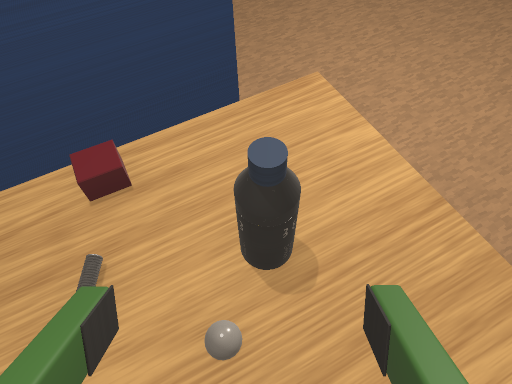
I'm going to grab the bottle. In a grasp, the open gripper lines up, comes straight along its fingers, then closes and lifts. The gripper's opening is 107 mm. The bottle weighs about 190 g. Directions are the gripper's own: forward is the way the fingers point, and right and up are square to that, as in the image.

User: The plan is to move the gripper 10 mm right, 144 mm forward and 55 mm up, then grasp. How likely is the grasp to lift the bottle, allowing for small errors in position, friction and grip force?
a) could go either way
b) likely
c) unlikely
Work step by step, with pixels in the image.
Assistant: Open fingertips: (191, 136) and (331, 135)
Their height above the table: 131 mm
Way in: clear.
The fingers overlap it by 35 mm from their tips.
Width at the pads: 27 mm
Once gripped, the pads press on it head-on.
Weight: about 190 g
Center of mass: (266, 214)
The pads can hold that.
Answer: b

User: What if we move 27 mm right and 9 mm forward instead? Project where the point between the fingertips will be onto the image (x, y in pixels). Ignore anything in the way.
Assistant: (301, 295)

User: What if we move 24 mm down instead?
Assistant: (241, 353)
